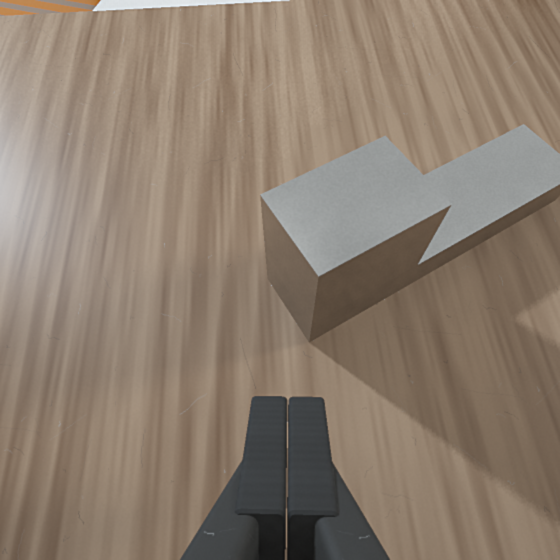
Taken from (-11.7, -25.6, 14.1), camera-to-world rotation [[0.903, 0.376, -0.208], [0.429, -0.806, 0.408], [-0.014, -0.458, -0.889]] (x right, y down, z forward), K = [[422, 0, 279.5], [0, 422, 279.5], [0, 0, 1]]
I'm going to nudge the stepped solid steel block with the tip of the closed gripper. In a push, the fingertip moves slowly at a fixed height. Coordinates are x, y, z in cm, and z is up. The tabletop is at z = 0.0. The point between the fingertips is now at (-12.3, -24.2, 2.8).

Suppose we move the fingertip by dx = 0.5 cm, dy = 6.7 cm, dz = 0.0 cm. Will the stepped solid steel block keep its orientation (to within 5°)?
No

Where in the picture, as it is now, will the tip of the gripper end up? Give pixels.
(392, 235)
